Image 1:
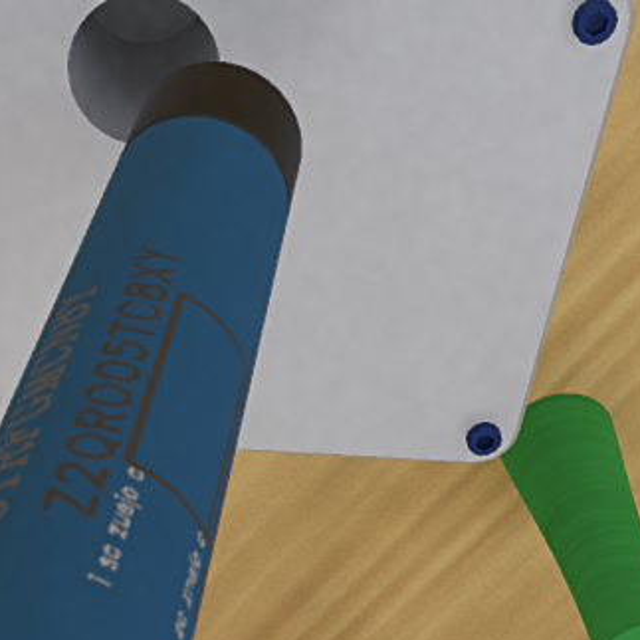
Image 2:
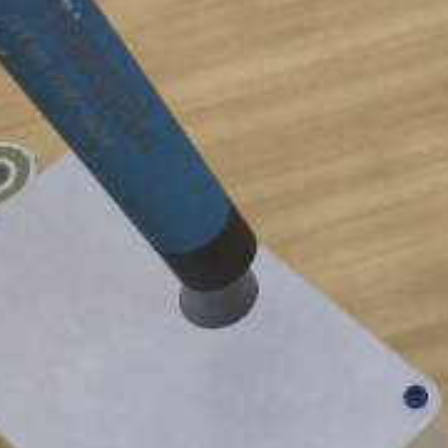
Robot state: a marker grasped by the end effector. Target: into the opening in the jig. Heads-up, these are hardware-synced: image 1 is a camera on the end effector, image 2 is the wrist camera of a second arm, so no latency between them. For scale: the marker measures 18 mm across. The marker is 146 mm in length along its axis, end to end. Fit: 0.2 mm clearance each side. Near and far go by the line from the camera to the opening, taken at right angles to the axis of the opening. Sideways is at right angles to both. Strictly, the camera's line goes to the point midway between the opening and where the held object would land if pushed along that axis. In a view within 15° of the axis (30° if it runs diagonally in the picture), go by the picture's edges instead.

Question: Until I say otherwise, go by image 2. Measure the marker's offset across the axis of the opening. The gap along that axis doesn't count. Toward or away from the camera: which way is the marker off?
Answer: Toward the camera
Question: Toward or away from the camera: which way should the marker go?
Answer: Away from the camera
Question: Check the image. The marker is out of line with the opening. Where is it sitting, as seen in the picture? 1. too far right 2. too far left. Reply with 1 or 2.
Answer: 1
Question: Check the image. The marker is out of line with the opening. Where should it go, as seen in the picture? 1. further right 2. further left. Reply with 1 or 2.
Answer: 2
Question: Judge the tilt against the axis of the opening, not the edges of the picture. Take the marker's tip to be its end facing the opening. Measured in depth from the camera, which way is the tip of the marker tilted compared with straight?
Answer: Toward the camera
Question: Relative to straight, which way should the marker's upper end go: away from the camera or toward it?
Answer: Its upper end should go toward the camera.
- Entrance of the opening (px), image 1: (144, 71)
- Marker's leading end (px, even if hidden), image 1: (220, 141)
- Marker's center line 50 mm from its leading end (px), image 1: (131, 408)
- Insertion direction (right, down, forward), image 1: [-0.04, -0.65, 0.76]
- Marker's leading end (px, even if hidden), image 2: (218, 258)
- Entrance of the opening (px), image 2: (218, 293)
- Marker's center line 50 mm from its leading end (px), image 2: (93, 92)
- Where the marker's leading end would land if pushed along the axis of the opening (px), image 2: (245, 310)
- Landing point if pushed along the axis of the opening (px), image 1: (212, 67)
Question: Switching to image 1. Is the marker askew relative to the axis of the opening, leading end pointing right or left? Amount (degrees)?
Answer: Right, 11°
